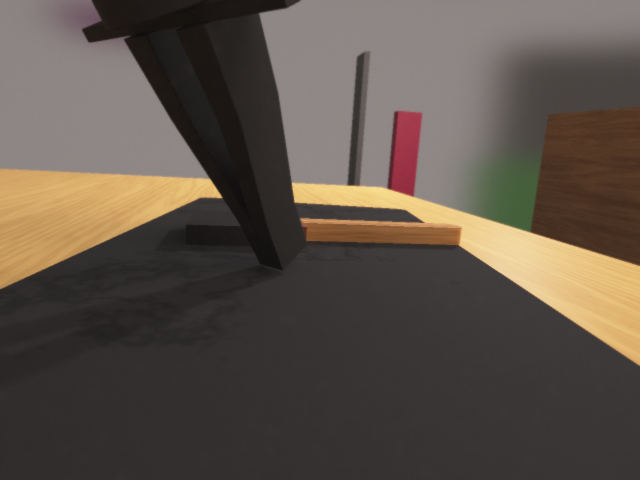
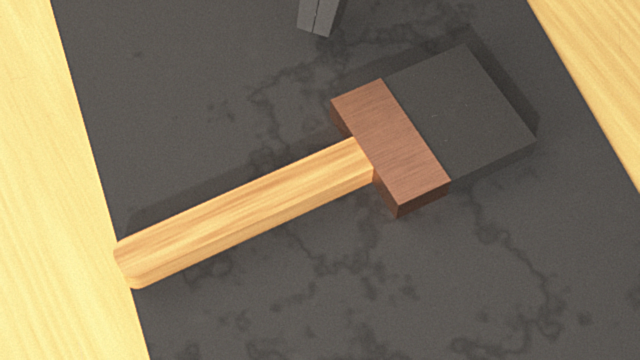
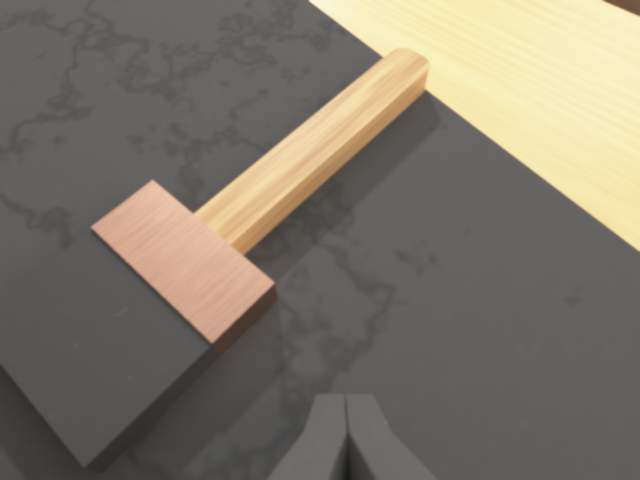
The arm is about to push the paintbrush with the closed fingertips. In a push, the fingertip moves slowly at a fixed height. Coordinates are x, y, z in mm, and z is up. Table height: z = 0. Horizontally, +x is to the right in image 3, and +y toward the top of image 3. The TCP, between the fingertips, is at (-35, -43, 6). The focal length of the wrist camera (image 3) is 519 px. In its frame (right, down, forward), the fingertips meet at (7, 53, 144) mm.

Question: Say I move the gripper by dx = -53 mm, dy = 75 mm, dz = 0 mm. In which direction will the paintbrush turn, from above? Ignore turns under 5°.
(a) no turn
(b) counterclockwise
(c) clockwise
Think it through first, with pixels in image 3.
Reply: The push goes from (344, 432) to (190, 211).
In image 3, it goes mostly up.
The center of mass is at (209, 242).
The push's line passes through the center of mass.
Pushing up, through the center of mass, slides it with almost no turn.
Answer: a
